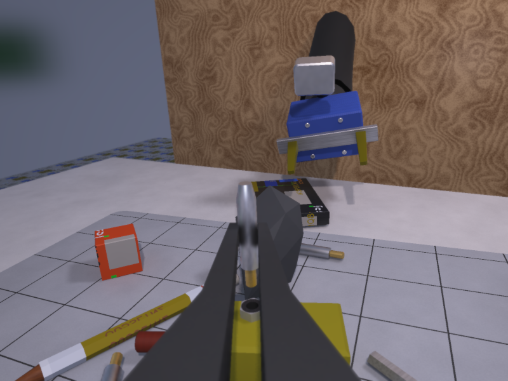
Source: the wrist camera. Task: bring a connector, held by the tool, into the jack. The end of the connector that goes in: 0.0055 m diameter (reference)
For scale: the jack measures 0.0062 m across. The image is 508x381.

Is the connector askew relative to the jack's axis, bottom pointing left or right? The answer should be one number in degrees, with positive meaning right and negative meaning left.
0
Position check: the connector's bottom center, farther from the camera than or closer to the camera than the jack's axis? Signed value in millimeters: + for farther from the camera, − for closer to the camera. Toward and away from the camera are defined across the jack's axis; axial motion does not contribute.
3.0
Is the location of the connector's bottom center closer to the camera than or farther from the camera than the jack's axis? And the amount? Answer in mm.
Farther, 3.0 mm
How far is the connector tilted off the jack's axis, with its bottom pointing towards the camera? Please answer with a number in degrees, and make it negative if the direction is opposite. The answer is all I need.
0
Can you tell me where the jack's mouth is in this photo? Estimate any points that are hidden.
(252,305)
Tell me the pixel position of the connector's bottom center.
(251,285)
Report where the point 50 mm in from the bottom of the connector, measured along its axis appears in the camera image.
(245,189)
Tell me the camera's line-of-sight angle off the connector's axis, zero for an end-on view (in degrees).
57°
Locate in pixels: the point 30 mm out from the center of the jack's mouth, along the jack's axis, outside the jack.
(248,251)
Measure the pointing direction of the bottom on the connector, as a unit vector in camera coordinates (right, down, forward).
[0.05, 0.95, 0.32]
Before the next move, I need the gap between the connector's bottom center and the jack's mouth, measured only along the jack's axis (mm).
9.6 mm
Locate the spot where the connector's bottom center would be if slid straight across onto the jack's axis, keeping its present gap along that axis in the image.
(251,288)
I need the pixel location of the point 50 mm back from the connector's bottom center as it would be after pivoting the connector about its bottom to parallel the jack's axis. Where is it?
(245,189)
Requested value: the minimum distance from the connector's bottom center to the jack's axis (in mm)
3.0 mm
